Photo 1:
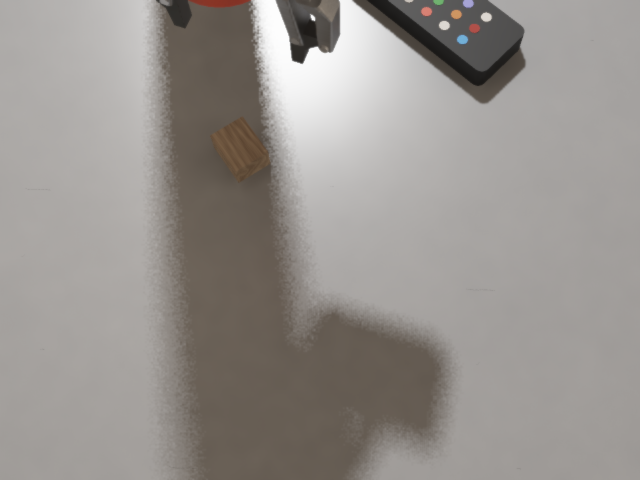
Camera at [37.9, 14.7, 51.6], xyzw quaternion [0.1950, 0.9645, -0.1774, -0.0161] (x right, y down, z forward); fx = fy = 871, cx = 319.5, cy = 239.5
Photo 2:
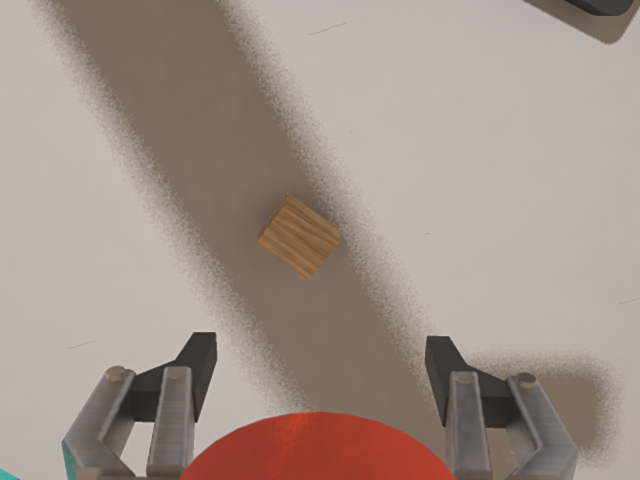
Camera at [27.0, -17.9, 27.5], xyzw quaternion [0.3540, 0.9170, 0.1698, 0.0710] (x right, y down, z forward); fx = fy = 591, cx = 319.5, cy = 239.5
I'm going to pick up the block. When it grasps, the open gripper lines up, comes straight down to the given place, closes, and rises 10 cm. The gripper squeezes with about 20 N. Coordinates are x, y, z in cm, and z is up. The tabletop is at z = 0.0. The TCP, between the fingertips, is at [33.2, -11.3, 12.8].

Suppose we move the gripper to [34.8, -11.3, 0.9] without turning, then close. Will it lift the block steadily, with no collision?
Yes.

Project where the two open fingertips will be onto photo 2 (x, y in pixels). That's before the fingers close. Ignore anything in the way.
[237, 234] and [361, 236]

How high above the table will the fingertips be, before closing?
0.9 cm

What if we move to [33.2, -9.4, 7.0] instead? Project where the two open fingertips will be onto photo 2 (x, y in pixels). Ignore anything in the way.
[278, 300] and [433, 302]

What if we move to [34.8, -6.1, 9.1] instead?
[304, 408] and [464, 411]

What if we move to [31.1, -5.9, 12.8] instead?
[394, 420] and [592, 424]

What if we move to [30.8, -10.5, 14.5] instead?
[291, 346] and [527, 350]

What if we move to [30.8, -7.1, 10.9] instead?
[370, 356] and [554, 359]

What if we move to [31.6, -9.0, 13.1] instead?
[311, 371] and [520, 375]

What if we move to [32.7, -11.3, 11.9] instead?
[233, 320] and [434, 324]

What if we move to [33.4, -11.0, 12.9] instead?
[219, 357] and [427, 360]
